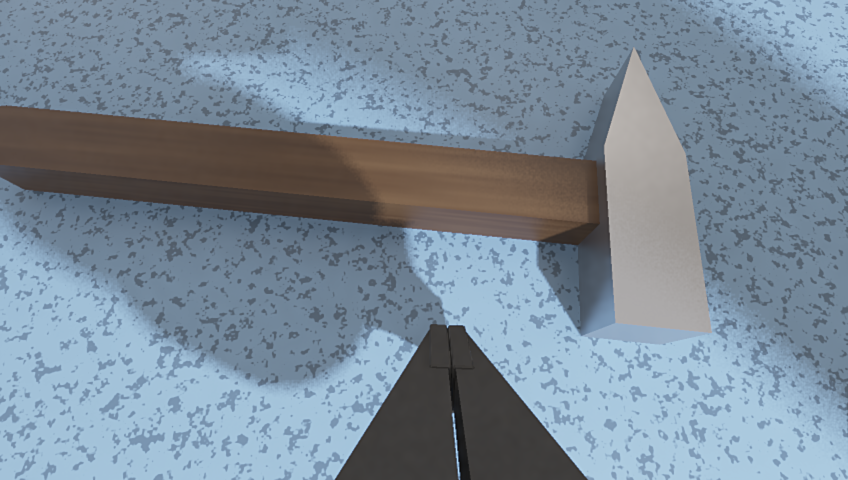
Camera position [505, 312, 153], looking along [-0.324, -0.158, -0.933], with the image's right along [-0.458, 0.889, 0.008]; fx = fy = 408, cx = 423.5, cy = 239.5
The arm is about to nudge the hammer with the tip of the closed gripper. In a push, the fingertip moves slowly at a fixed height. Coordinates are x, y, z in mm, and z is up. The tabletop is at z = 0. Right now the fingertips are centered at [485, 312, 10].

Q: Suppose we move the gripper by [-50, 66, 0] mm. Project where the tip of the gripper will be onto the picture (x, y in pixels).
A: [672, 303]

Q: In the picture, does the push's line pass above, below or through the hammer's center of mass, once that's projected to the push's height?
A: Below it

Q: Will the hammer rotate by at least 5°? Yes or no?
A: Yes
